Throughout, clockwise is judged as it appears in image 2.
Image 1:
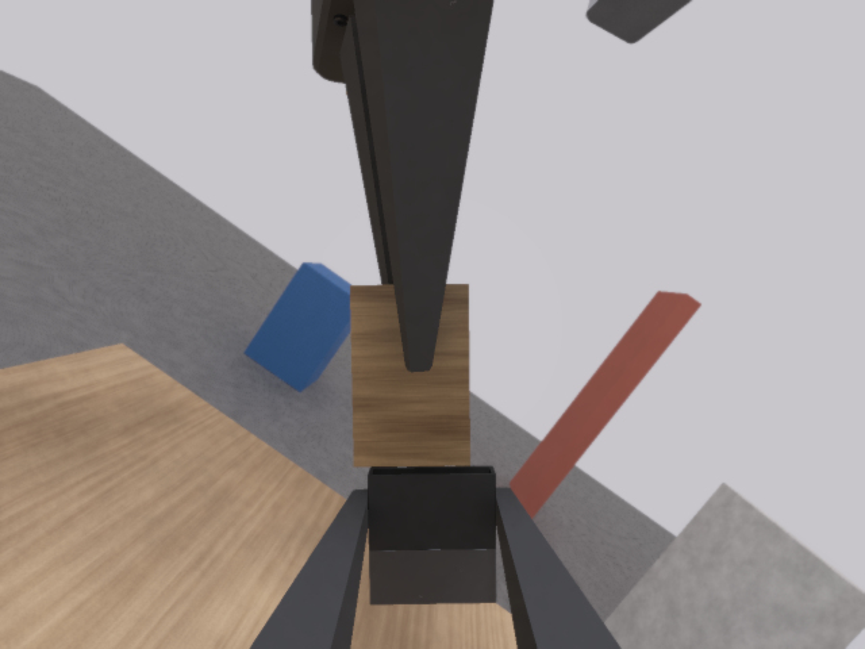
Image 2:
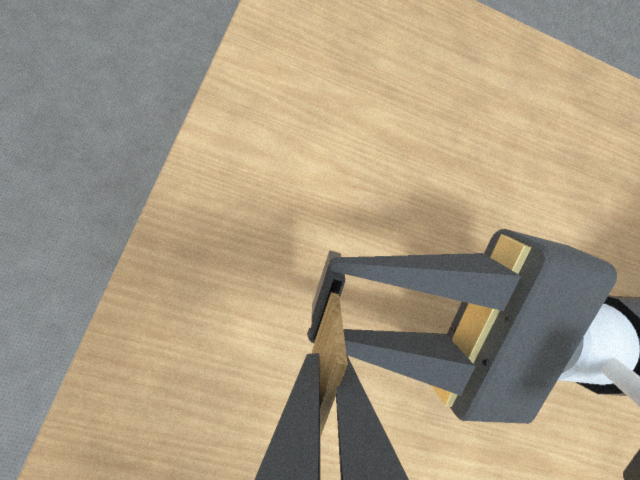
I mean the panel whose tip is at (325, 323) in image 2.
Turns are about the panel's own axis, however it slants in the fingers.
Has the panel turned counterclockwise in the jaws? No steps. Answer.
No
